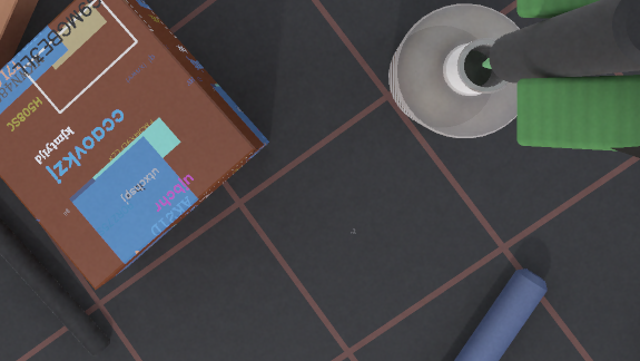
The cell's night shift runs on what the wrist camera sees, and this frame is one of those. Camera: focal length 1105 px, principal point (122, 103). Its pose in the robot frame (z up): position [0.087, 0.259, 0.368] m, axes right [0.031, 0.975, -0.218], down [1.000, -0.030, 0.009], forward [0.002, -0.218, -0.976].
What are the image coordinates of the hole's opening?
(486, 65)
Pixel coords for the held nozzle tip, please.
(485, 64)
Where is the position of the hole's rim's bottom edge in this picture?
(486, 87)
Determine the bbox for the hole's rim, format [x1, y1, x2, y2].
[464, 44, 508, 87]
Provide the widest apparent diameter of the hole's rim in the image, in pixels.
45
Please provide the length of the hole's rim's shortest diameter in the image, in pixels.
43
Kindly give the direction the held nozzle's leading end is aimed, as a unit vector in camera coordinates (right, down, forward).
[0.17, 0.00, 0.99]
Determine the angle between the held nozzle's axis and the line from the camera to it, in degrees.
9
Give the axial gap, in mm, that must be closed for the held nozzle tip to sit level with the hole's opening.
Can't tell exactly from nearly end-on: roughly 0 to 11 mm. A look from the side would help.
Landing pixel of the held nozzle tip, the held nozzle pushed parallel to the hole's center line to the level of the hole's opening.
(482, 65)
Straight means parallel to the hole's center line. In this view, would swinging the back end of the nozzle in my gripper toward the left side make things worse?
No
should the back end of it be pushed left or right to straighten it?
left
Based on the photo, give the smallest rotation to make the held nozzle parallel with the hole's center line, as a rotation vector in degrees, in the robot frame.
[3, 0, 0]
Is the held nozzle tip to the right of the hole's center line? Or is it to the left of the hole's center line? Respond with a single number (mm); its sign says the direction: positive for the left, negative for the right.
0.8
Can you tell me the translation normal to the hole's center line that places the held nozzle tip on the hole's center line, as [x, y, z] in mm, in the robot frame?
[0.1, 0.8, 0.0]
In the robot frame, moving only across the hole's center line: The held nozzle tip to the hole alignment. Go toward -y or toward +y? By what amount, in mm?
0.8 mm +y
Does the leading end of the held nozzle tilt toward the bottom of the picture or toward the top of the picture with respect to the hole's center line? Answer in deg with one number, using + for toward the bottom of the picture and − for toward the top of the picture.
0
